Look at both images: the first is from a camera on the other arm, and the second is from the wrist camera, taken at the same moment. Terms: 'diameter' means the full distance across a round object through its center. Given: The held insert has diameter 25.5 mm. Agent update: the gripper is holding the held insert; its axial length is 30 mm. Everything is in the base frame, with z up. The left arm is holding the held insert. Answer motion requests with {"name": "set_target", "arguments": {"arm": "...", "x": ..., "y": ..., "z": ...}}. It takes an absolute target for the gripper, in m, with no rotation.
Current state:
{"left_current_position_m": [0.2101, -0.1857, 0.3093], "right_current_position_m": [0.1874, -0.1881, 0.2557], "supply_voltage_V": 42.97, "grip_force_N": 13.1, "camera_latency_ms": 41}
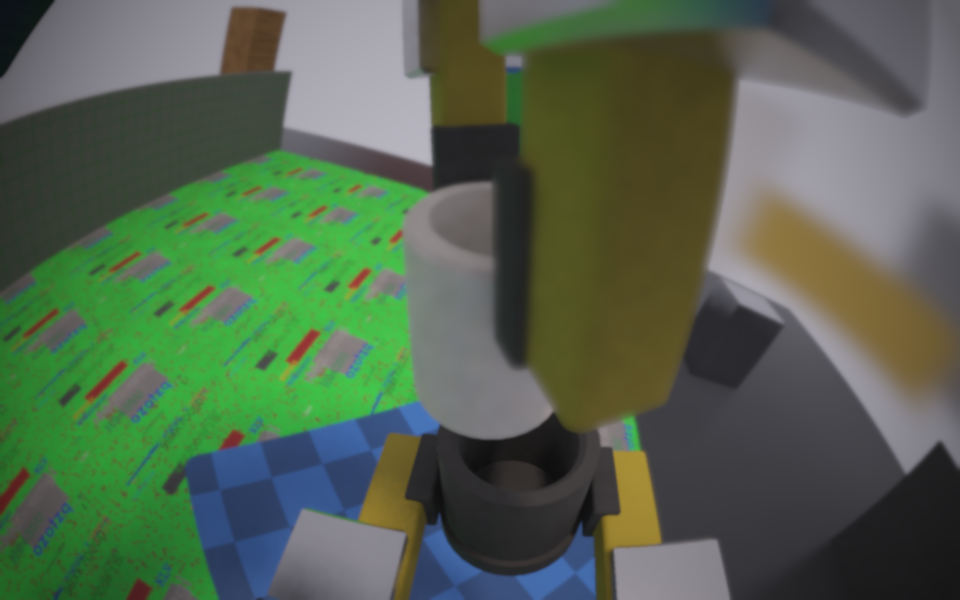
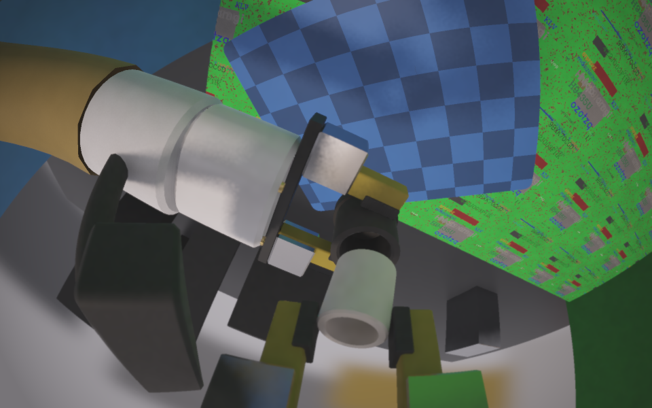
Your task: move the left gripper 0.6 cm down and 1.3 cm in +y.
{"name": "set_target", "arguments": {"arm": "left", "x": 0.2101, "y": -0.1727, "z": 0.3033}}
